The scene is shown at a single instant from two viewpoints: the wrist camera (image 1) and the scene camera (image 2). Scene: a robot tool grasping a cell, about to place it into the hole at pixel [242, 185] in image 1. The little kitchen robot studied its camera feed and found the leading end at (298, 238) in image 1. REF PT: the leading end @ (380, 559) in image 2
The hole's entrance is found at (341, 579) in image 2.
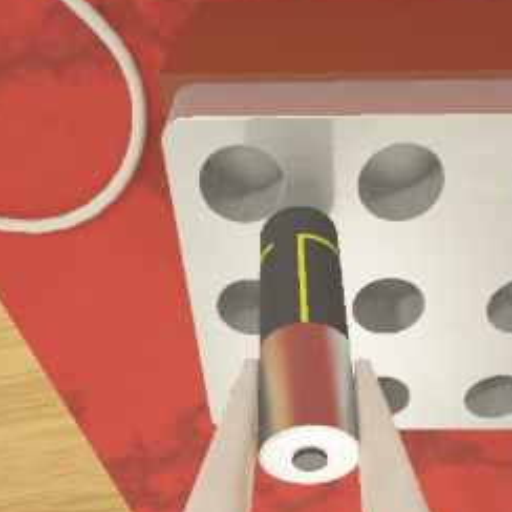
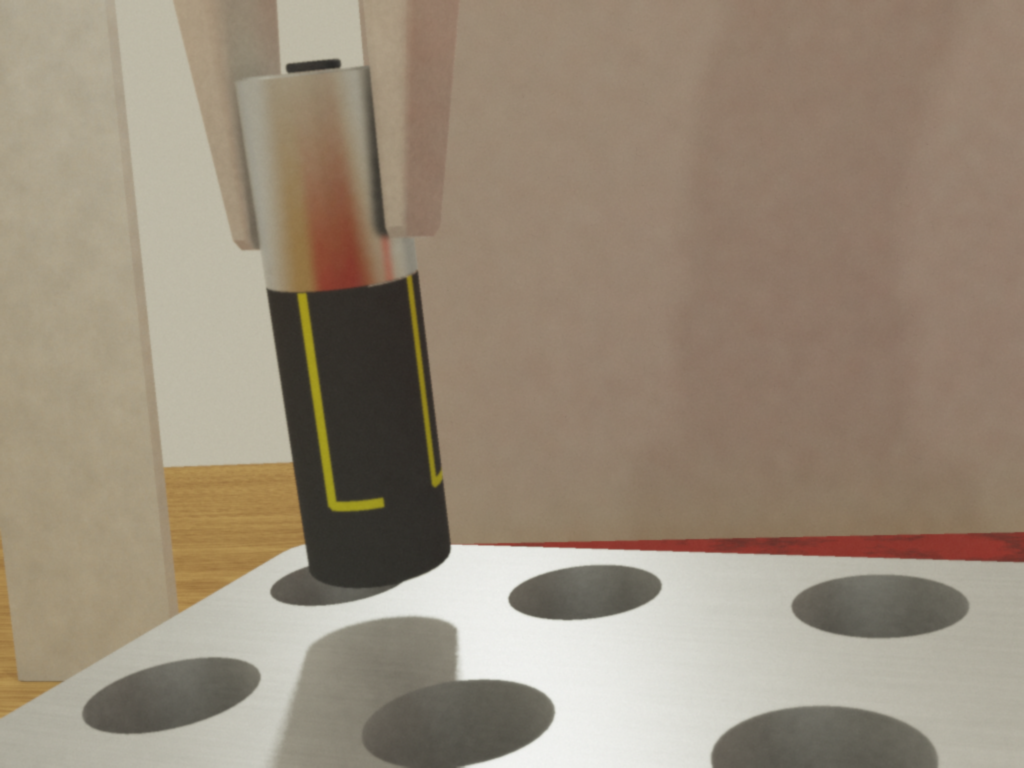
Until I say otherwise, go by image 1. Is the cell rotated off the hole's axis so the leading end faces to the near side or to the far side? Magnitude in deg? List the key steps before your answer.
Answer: If it were straight, the cell would be seen about 34° from end-on
It's seen about 38° from end-on
Its rear end leans 38 - 34 = 4° to the far side, so its leading end points to the near side
Answer: 4° to the near side
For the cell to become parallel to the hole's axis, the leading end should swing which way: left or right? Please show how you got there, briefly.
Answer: Leading end at (298, 238)
50 mm back along its center line: (306, 381)
If it were straight, that would be at (296, 371)
The difference has a component of 11.1 px right
At about 4.56 px/mm, that's 11.1 / 4.56 = 2.4 mm
Its rear end leans asin(2.4 / 50) = 3° that way, so its leading end points left
Answer: right
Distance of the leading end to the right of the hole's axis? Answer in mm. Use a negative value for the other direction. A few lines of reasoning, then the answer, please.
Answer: Leading end at (298, 238), hole at (242, 185)
Gap along the axis ≈ 7.9 mm
Pushed straight in, it lands at (299, 221)
Its miss has a component of 59.5 px right
Scale that way ≈ 3.69 px/mm
Offset = 59.5 / 3.69 = 16.1 mm
Answer: +16.1
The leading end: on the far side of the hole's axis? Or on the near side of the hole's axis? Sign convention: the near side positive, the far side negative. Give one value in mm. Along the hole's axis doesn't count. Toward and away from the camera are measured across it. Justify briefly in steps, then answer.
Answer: Image 1: leading end at (298, 238), hole at (242, 185)
Image 2: leading end at (380, 559), hole at (341, 579)
Let g be the gap along the axis, d the offset away from image 1's camera, and s the offset to the right in image 1
s ≈ 16.1 mm
In image 1 it looks 10.9 mm out along the axis: 0.51 g + 0.86 d - 0.08 s = 10.9
In image 2 it looks 1.9 mm out along the axis: 0.95 g - 0.24 d - 0.2 s = 1.9
Solving: g = 7.8 mm, d = 9.5 mm
Answer: -9.5
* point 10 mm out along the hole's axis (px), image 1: (239, 206)
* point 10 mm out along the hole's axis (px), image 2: (332, 520)
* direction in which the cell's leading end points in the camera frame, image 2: [0.10, 0.96, 0.26]
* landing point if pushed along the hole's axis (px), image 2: (387, 610)
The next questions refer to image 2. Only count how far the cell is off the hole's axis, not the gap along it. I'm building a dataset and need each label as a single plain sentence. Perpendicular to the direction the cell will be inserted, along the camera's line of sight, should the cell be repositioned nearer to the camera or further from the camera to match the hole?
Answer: It should be repositioned further from the camera.
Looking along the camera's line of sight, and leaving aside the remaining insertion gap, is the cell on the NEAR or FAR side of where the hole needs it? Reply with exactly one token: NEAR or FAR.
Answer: NEAR
